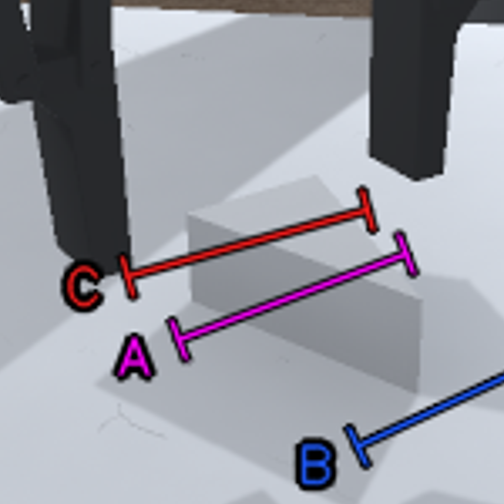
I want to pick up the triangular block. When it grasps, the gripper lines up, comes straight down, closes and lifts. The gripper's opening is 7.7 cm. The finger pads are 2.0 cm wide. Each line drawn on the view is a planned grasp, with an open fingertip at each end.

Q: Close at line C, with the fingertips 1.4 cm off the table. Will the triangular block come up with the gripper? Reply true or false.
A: true
